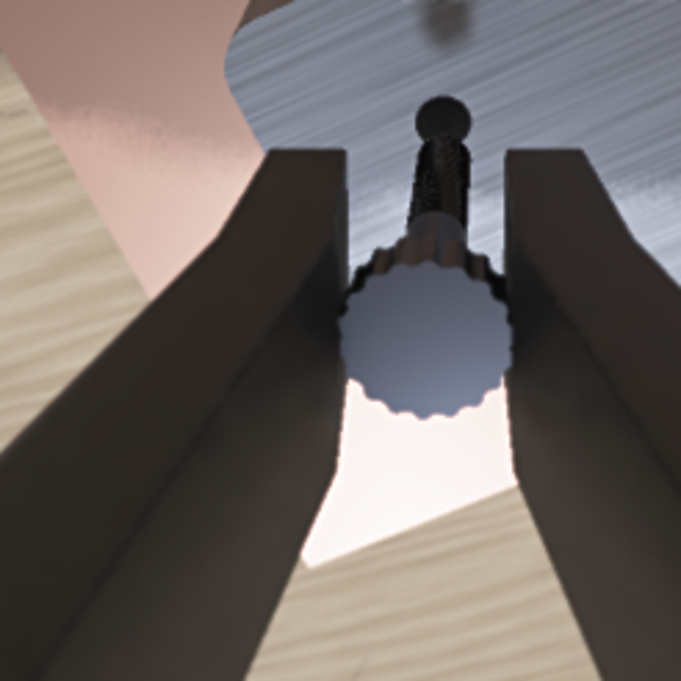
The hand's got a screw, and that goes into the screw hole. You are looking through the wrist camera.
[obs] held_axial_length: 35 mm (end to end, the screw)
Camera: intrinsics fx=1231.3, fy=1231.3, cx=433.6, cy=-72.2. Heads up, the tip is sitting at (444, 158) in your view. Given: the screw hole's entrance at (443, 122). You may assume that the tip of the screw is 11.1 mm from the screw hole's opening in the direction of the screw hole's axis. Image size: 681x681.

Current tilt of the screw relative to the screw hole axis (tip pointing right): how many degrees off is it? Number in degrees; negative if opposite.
3
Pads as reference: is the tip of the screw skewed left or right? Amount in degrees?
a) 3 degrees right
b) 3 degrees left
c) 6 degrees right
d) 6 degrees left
a
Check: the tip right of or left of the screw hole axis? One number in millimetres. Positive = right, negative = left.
0.0
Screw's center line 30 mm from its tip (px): (428, 311)
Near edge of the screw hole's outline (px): (442, 95)
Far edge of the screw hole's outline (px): (443, 148)
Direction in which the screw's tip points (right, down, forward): [0.05, -0.25, 0.97]
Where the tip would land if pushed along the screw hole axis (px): (443, 117)
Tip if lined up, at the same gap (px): (444, 163)
